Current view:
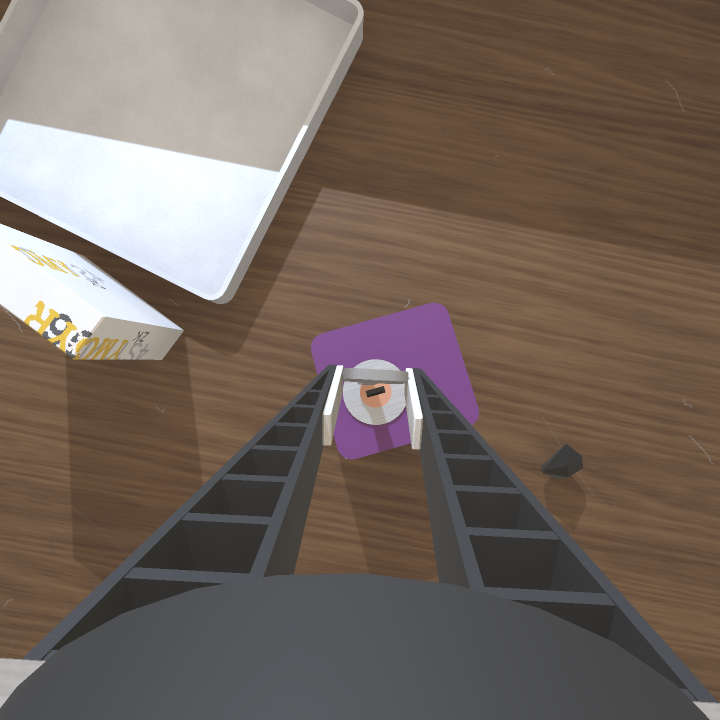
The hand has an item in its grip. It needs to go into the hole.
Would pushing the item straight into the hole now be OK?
No. Tilt the item's tail end 6° left and 3° up in the image, pivoting on its leading end. Twist it 19° counterclockwise, as seen from its tail end. Move the item 4.7 mm right and 4.2 mm down in the image. Then slide it straight in.
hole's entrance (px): (375, 391)
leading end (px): (364, 381)
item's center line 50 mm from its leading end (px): (377, 374)
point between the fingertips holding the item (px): (374, 379)
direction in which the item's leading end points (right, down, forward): [-0.08, 0.09, 0.99]
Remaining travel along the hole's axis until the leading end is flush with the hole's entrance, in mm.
Hard to tell from nearly end-on: about 0 to 9 mm. A look from the side would settle it.
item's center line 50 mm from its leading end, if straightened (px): (361, 367)
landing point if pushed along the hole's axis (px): (364, 382)
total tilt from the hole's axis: 7°
